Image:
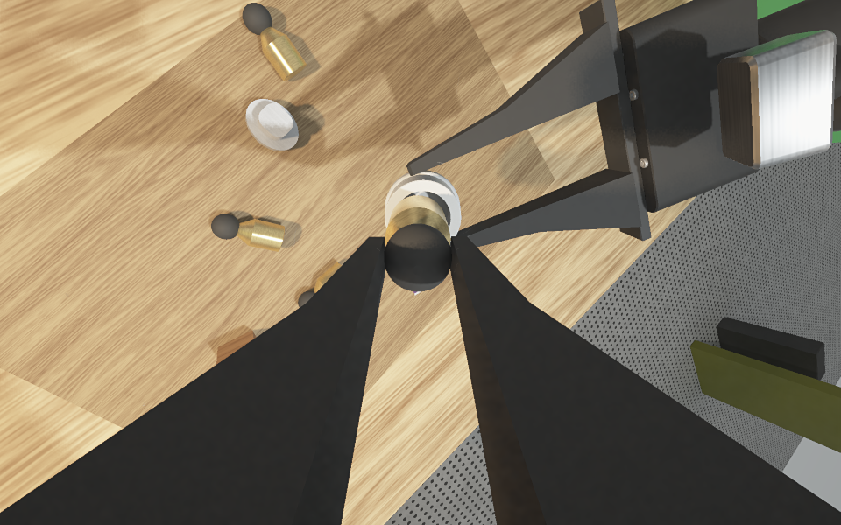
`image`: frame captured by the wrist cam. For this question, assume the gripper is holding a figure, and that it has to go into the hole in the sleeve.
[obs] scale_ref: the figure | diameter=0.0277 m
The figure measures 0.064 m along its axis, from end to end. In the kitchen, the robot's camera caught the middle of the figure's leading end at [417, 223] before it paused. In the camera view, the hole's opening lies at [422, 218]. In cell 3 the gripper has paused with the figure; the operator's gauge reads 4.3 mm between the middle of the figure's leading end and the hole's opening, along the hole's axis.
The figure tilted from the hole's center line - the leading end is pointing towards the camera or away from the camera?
away
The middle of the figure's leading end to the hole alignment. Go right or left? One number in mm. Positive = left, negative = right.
-2.7
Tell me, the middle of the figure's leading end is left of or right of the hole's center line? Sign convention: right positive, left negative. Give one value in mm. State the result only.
-2.7
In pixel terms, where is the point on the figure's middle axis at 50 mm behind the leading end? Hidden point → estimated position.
[418, 256]
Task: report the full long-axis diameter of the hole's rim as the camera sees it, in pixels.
56 px
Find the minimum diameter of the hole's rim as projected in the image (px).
54 px
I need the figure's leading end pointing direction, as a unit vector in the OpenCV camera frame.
[-0.01, -0.35, 0.94]
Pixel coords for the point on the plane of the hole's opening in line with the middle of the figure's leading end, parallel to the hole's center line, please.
[417, 220]
